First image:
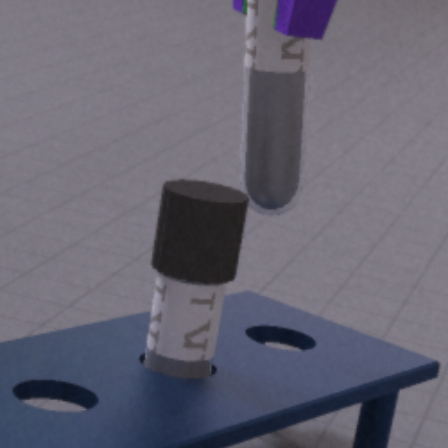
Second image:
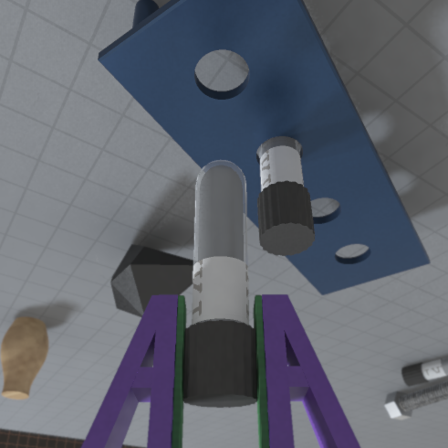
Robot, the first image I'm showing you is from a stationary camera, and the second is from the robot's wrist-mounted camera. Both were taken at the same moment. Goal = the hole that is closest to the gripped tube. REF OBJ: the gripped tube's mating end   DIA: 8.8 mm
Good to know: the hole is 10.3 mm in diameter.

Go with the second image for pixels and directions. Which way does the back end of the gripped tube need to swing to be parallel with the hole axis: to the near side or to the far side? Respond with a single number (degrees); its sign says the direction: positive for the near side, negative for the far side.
+7.1

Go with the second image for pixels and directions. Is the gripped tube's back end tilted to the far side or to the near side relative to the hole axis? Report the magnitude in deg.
7.1 deg to the far side

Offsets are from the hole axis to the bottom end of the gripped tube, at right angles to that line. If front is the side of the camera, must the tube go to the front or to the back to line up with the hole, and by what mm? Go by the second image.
To the front, 4.8 mm.

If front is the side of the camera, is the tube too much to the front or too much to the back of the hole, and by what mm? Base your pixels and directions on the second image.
Too much to the back, 4.8 mm.

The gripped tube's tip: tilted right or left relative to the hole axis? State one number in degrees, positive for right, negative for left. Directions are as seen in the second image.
+0.7
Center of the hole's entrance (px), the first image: (281, 337)
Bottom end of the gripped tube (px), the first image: (270, 213)
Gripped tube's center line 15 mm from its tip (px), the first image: (275, 105)
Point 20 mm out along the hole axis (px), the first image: (306, 201)
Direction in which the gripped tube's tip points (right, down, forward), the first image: [-0.05, 0.93, 0.36]
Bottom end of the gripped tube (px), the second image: (221, 165)
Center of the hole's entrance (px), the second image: (222, 76)
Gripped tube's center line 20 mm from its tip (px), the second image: (220, 267)
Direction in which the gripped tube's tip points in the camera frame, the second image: [0.01, -0.93, 0.37]
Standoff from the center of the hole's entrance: 1.78 cm
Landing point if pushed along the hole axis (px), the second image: (220, 98)
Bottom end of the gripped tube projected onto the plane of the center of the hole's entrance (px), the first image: (248, 335)

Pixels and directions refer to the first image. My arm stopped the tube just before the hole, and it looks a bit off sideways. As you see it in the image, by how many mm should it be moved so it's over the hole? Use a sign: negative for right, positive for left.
-4.6 mm

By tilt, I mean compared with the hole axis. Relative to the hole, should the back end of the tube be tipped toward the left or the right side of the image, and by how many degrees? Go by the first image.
Toward the right side, 6.8 degrees

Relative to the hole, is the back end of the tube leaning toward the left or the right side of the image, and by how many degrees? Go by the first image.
Toward the left side, 6.8 degrees
